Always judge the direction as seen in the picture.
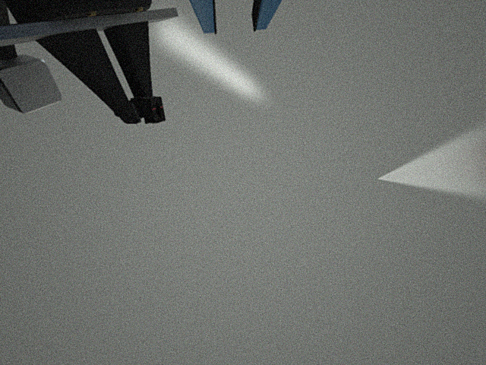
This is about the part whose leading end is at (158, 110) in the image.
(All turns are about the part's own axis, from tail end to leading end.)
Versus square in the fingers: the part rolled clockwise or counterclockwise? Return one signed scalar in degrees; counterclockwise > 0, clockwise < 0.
-11
